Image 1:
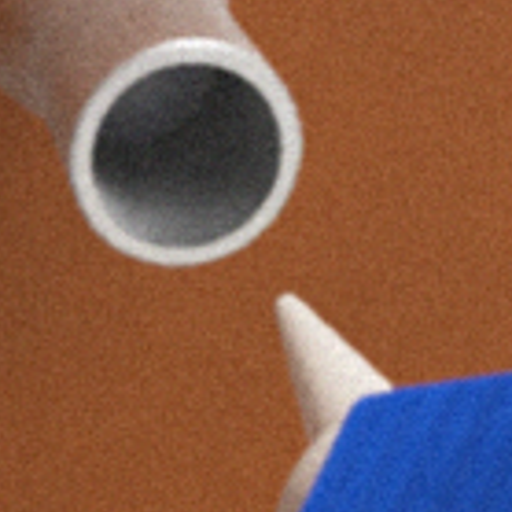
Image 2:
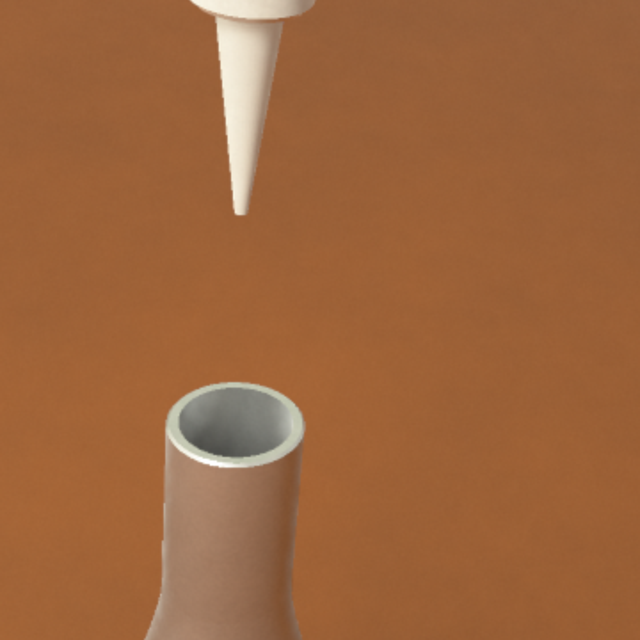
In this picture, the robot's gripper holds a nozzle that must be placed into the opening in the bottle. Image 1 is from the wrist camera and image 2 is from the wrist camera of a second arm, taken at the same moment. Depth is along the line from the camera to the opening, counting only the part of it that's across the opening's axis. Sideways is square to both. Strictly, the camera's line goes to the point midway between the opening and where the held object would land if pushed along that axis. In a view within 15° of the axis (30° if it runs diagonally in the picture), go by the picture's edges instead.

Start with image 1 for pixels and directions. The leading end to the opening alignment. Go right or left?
Left

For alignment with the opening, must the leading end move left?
Yes

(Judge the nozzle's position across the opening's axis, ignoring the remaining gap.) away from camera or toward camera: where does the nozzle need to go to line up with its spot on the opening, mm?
away from camera, 0.9 mm

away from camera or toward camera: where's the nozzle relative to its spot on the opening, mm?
toward camera, 0.9 mm
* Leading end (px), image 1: (286, 307)
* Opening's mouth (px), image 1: (186, 157)
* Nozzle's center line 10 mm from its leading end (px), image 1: (321, 365)
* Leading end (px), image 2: (241, 212)
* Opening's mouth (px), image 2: (236, 421)
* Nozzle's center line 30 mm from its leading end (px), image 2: (250, 2)
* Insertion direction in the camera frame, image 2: [-0.14, 0.86, 0.49]
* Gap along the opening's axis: 3.62 cm
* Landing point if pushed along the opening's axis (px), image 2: (230, 425)
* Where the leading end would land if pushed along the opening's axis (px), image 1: (192, 143)
